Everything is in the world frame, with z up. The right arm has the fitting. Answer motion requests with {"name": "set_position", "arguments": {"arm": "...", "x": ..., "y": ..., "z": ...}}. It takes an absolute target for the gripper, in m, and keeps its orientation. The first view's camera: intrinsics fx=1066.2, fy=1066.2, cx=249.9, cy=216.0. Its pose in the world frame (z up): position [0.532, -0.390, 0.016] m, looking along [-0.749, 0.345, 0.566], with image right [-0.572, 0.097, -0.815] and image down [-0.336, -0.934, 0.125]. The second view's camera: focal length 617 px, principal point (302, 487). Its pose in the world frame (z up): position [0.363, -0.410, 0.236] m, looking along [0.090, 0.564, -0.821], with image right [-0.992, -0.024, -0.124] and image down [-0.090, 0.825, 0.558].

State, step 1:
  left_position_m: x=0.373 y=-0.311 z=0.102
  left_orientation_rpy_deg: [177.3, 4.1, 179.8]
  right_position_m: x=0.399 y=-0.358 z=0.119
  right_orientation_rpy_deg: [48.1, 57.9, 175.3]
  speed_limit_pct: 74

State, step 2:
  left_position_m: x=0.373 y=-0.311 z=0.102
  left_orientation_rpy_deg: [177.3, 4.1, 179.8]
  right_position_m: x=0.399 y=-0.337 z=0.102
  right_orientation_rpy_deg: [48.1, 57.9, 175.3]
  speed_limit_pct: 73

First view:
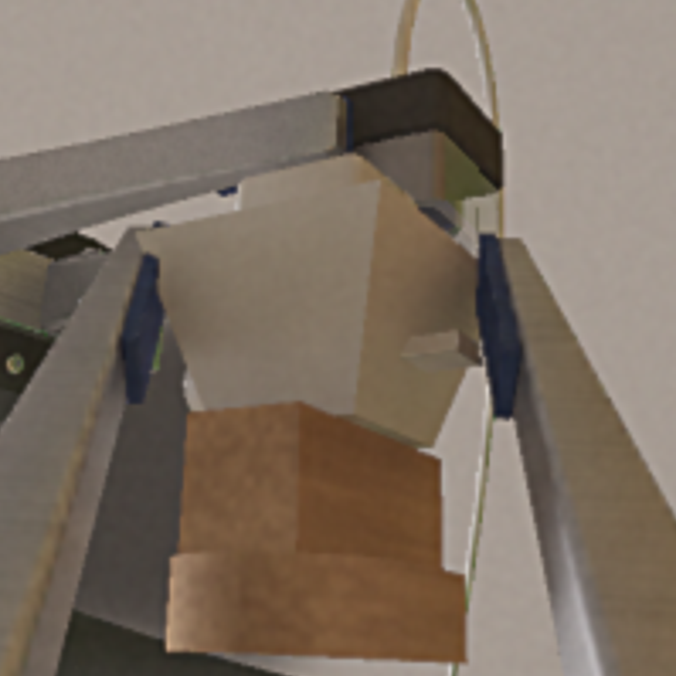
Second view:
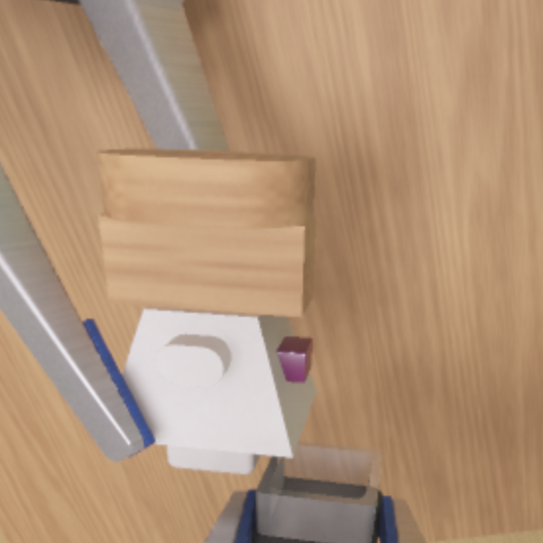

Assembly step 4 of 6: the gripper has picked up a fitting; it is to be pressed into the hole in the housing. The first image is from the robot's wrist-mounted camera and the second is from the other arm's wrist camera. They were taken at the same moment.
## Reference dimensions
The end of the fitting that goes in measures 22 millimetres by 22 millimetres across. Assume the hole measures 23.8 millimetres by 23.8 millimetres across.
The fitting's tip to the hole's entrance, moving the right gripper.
{"name": "set_position", "arguments": {"arm": "right", "x": 0.372, "y": -0.335, "z": 0.104}}

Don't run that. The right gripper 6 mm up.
{"name": "set_position", "arguments": {"arm": "right", "x": 0.399, "y": -0.337, "z": 0.108}}

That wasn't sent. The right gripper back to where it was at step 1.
{"name": "set_position", "arguments": {"arm": "right", "x": 0.399, "y": -0.358, "z": 0.119}}
